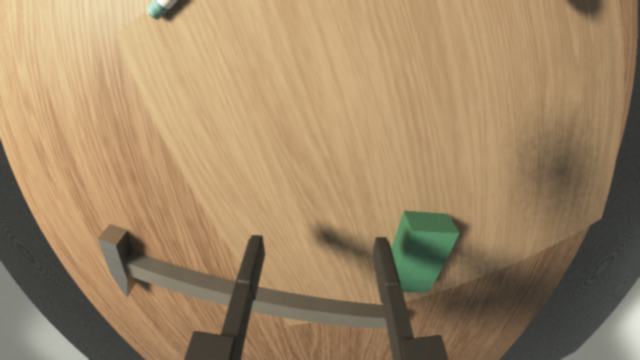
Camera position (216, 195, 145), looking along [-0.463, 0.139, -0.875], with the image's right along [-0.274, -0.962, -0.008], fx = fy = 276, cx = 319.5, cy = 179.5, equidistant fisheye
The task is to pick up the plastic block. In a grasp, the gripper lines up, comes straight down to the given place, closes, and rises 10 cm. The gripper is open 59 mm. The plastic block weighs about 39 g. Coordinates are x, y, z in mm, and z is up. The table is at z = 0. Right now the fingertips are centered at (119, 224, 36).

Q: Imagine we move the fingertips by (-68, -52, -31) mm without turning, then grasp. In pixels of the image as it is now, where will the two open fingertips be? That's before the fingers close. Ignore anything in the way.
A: (372, 267) and (444, 263)

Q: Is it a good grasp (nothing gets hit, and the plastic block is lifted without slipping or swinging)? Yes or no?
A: Yes

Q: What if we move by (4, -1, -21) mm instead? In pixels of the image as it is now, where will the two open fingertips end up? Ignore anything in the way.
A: (269, 216) and (369, 217)

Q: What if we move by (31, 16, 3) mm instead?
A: (211, 207) and (331, 211)

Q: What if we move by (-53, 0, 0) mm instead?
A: (296, 301) and (384, 300)

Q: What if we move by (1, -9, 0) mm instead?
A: (280, 241) and (390, 242)

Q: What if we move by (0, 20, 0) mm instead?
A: (232, 250) and (337, 254)
